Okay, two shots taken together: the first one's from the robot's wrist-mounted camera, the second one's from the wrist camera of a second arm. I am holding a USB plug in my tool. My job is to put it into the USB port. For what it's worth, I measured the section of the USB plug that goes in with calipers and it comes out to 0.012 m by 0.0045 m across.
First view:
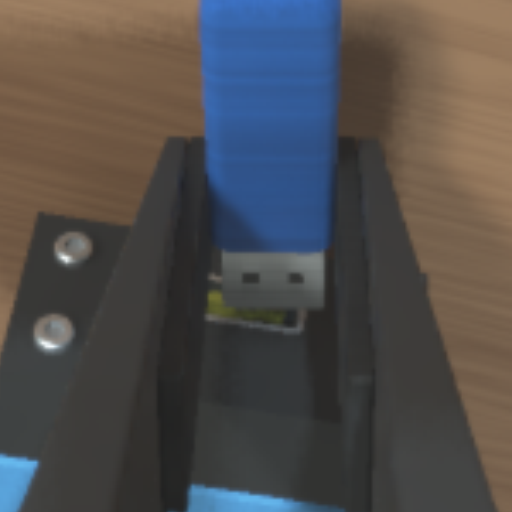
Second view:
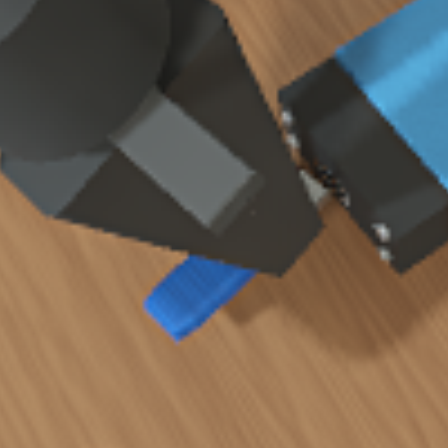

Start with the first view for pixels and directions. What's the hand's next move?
Swing the USB plug's rear end 9 degrees right, pivoting on its tip. Roll it 3 degrees clockwise, as seen from its rear end. Move the USB plug 0.0028 m left and 0.0010 m farther from the camera. Then slide it straight in.
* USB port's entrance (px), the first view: [247, 303]
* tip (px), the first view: [273, 294]
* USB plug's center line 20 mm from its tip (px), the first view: [272, 179]
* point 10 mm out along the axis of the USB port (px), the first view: [260, 250]
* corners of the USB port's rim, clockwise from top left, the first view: [199, 278], [300, 294], [297, 329], [194, 312]
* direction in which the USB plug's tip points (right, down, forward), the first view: [0.01, 0.80, 0.59]
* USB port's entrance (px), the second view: [332, 181]
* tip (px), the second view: [312, 181]
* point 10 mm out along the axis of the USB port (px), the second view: [300, 203]
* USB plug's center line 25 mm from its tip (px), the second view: [241, 247]
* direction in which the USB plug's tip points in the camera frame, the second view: [0.69, -0.66, 0.31]
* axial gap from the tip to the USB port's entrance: 0.0042 m
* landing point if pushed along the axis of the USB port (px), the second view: [326, 172]
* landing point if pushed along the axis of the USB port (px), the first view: [268, 315]
